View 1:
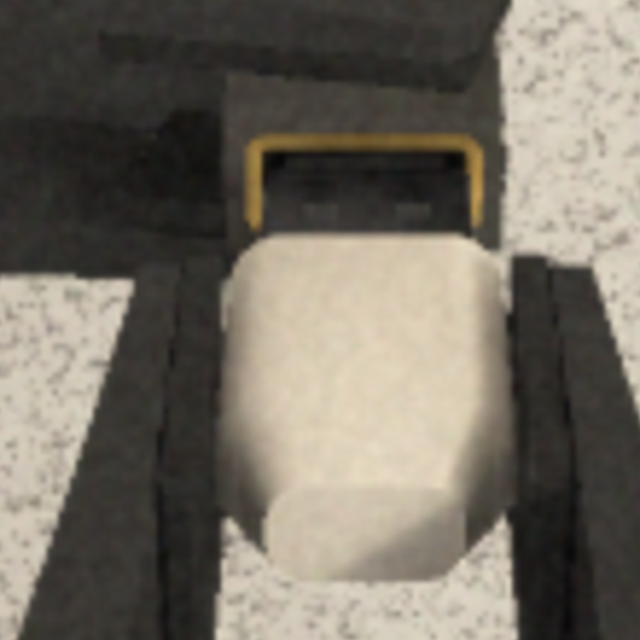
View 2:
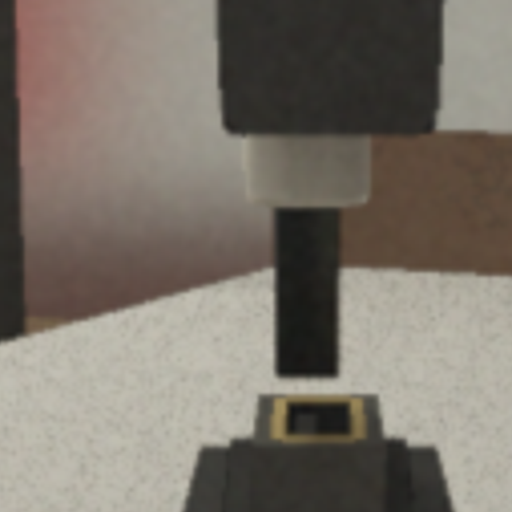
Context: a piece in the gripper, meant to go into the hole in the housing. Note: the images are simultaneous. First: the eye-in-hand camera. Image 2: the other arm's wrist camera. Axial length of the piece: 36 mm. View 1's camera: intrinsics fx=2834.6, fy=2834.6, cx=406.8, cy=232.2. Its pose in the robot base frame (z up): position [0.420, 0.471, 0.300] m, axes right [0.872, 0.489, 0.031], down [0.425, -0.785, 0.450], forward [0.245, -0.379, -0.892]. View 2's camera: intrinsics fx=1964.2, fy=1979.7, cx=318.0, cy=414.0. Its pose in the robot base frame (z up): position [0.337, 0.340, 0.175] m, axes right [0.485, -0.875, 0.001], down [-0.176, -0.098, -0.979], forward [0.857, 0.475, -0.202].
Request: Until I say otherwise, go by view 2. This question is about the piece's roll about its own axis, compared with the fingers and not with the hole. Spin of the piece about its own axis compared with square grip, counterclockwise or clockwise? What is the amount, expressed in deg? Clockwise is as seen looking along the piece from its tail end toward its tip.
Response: 0°
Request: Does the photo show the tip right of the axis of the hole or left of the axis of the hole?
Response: left
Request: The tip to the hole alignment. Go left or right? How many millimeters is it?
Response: right, 0.8 mm
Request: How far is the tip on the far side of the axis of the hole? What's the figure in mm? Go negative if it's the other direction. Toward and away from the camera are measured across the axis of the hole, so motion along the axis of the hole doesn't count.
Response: 0.2
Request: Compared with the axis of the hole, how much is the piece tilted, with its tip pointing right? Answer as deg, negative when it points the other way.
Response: 0
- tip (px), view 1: [367, 202]
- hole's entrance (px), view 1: [364, 185]
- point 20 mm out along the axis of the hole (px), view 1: [364, 346]
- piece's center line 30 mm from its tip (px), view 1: [365, 470]
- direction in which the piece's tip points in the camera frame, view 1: [-0.01, -0.45, 0.89]
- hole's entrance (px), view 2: [318, 418]
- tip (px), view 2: [307, 363]
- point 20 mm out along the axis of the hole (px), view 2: [318, 137]
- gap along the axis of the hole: 4.0 mm
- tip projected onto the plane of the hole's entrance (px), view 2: [307, 417]
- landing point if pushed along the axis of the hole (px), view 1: [367, 173]
